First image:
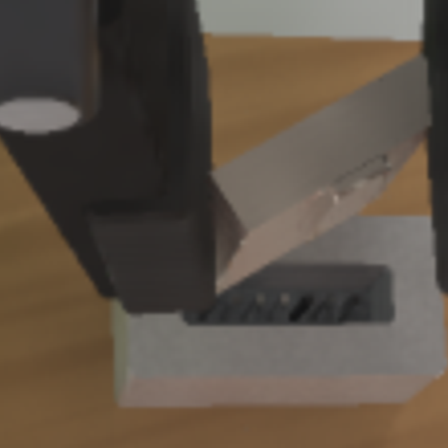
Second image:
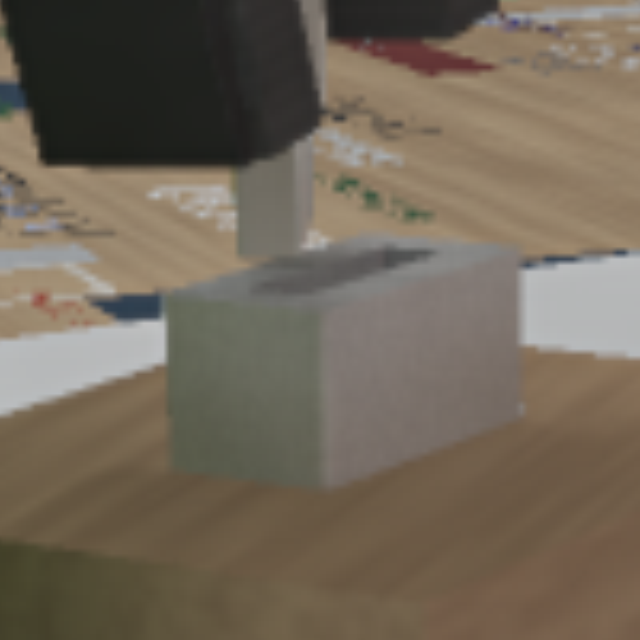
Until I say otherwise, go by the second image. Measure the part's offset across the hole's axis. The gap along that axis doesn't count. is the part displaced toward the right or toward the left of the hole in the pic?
toward the left

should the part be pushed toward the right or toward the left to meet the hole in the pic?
toward the right

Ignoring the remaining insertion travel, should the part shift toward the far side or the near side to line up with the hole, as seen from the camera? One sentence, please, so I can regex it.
It should shift toward the near side.
